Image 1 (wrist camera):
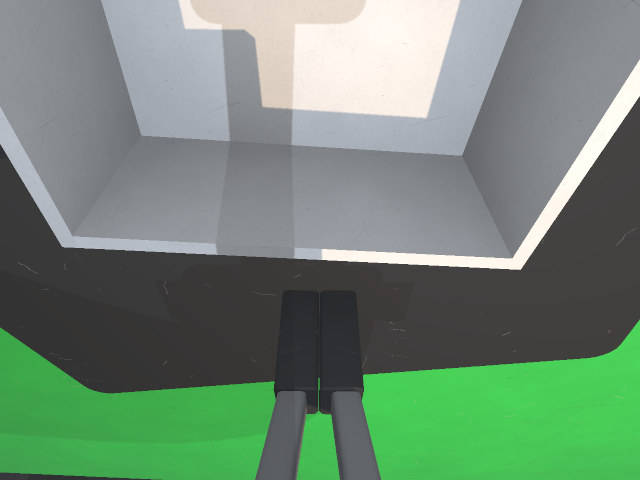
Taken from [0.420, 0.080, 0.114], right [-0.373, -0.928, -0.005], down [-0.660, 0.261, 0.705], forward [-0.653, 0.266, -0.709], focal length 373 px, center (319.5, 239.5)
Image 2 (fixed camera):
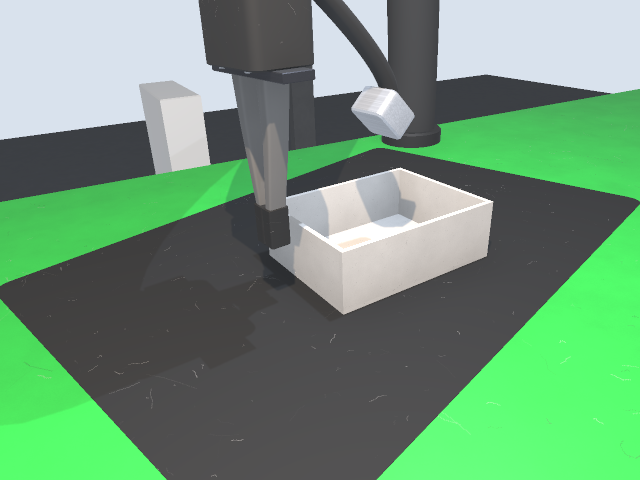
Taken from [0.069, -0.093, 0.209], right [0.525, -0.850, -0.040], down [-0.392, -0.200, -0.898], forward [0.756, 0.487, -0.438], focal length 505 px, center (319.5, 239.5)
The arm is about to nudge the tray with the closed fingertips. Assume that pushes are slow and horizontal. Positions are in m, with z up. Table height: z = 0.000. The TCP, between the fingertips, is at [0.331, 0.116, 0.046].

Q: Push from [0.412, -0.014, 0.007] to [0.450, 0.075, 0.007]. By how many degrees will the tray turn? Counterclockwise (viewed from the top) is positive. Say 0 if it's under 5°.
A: 28
